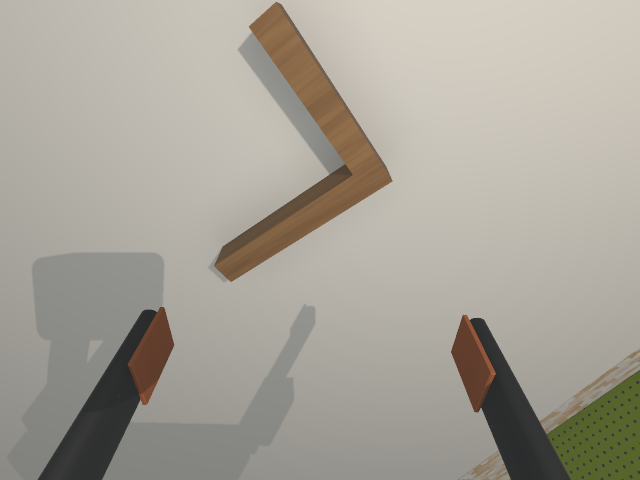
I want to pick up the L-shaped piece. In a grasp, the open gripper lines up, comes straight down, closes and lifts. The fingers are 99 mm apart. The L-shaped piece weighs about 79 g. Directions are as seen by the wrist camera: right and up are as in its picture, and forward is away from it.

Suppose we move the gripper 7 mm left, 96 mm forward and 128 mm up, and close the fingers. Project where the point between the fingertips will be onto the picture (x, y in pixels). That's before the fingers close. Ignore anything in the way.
(304, 82)

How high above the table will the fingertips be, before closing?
11 mm

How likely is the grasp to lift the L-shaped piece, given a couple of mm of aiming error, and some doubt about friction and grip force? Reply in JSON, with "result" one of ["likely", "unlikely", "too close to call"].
{"result": "likely"}
